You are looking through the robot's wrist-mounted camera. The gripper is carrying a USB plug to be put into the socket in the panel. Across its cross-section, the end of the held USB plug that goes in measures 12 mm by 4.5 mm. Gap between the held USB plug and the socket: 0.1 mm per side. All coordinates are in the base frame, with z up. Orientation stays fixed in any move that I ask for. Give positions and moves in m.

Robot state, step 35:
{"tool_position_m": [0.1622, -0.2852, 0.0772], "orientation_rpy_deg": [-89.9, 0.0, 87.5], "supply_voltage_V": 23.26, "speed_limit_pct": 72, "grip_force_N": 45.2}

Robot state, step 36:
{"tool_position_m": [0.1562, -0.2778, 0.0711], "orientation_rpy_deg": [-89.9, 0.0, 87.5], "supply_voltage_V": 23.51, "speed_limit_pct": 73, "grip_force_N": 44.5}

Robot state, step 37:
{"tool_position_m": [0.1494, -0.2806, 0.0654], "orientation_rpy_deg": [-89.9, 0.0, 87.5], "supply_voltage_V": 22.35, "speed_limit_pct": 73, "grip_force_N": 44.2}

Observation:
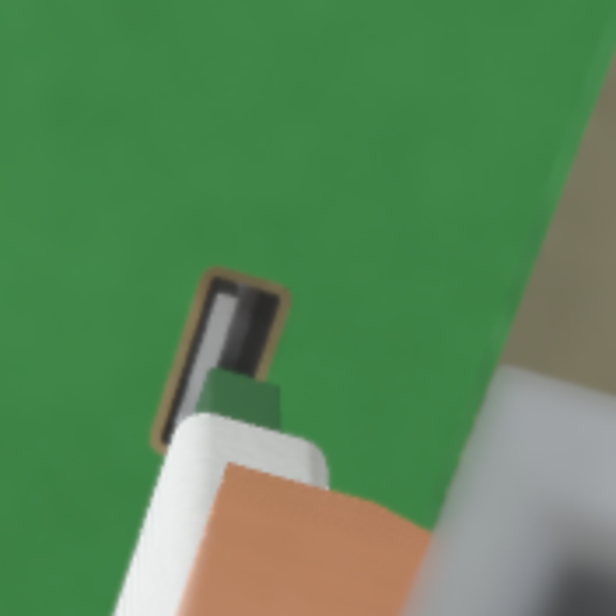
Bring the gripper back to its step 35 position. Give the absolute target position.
[0.1622, -0.2852, 0.0772]
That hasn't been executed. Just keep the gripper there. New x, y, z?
[0.1494, -0.2806, 0.0654]
